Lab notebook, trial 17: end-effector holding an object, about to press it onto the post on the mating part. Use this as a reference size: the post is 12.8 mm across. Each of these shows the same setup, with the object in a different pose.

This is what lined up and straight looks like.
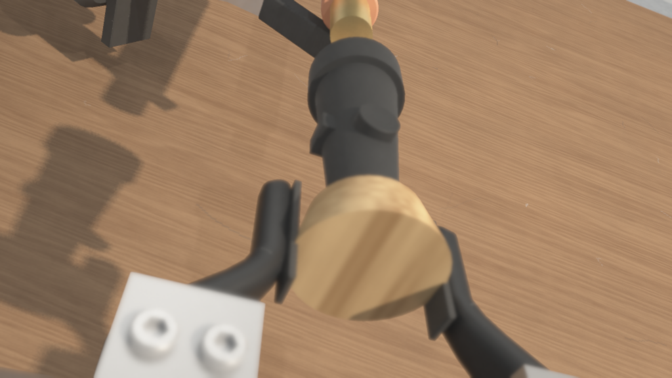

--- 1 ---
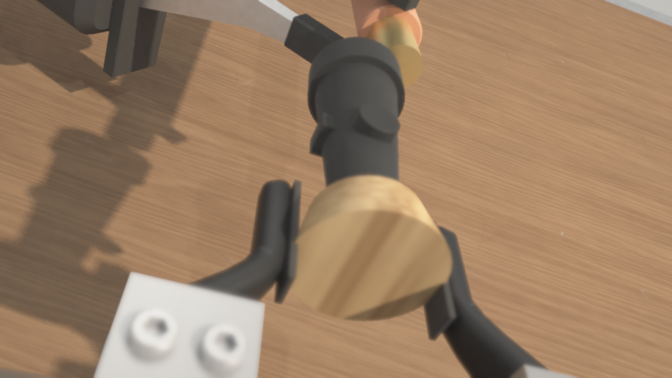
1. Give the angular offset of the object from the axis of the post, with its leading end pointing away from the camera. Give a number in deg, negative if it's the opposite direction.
-0.2

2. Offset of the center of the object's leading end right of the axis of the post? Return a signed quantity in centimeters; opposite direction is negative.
-1.21
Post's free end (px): (399, 67)

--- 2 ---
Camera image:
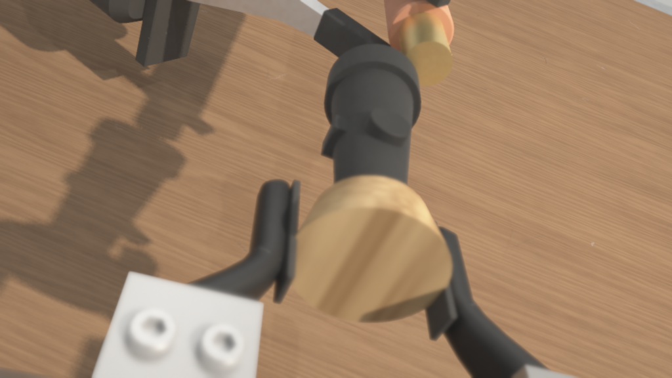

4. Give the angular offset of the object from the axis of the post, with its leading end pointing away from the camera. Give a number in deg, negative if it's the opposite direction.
1.5

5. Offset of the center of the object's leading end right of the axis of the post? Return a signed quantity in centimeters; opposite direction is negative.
-1.50
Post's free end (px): (428, 64)
